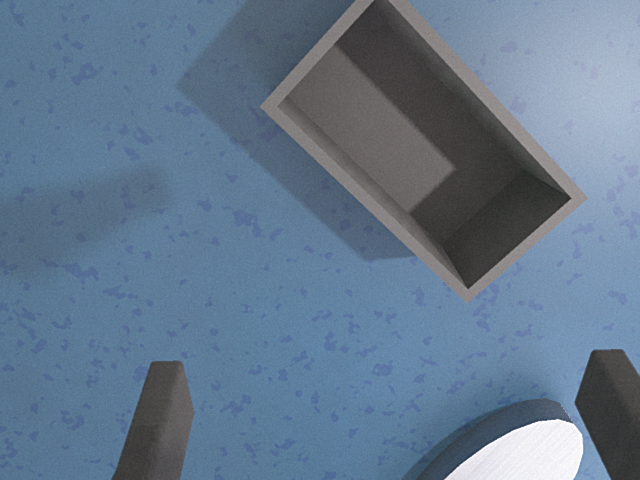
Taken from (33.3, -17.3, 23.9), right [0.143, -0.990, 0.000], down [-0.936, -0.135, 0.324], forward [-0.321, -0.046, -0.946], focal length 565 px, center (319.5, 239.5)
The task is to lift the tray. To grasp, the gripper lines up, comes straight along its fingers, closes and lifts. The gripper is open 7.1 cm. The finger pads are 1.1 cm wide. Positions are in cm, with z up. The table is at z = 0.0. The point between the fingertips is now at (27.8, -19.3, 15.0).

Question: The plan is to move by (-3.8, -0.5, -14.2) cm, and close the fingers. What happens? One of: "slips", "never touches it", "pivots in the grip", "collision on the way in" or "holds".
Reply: never touches it

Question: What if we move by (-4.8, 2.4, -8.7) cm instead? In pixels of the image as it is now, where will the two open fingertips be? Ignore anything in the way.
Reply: (165, 353) and (366, 348)
